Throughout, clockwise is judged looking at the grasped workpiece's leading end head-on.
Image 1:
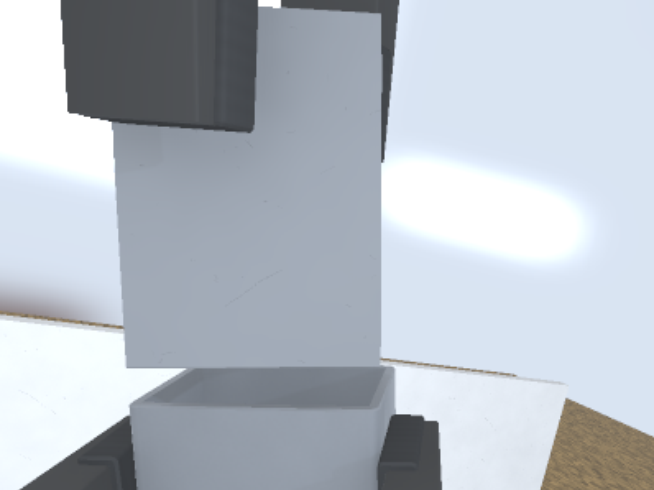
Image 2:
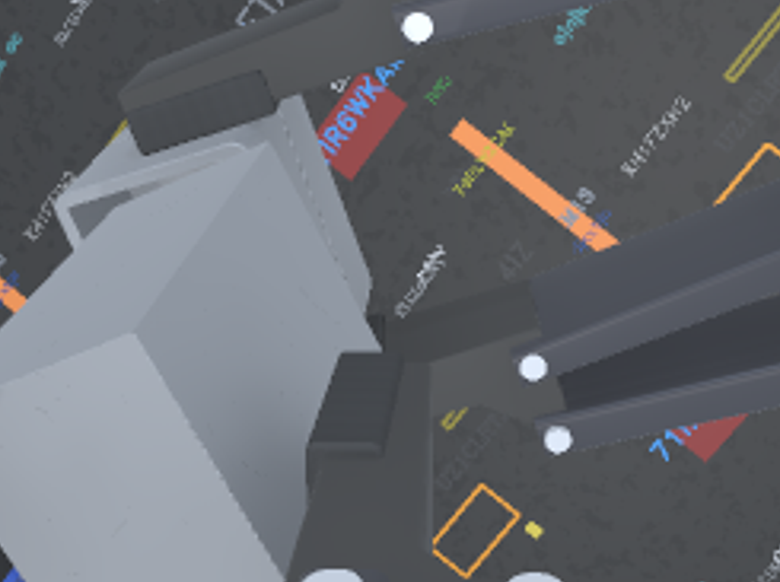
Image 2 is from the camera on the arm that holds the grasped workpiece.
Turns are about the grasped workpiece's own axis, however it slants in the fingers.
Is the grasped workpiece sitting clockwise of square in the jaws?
yes

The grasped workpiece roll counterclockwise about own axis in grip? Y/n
no
